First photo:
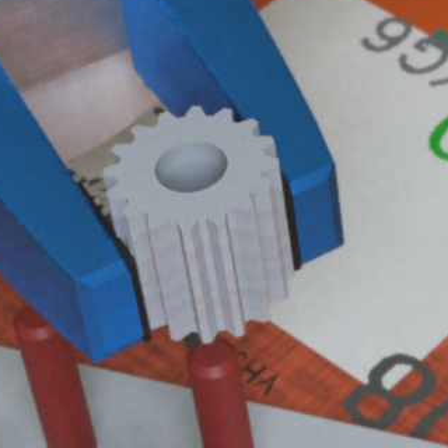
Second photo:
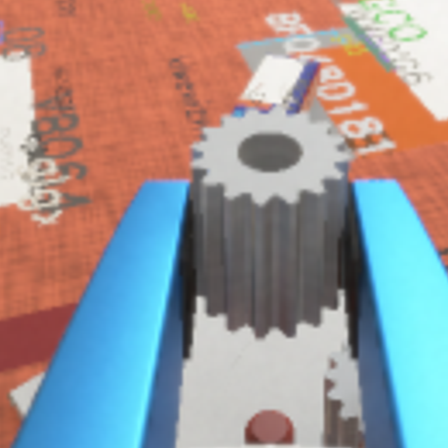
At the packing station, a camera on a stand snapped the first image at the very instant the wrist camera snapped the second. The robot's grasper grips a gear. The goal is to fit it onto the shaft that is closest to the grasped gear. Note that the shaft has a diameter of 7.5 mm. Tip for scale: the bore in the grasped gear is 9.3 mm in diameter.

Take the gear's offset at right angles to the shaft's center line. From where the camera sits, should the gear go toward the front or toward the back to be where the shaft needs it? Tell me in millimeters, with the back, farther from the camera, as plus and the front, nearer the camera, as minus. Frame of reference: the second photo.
-6 mm
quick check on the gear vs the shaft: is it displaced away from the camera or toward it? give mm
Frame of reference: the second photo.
away from the camera, 6 mm
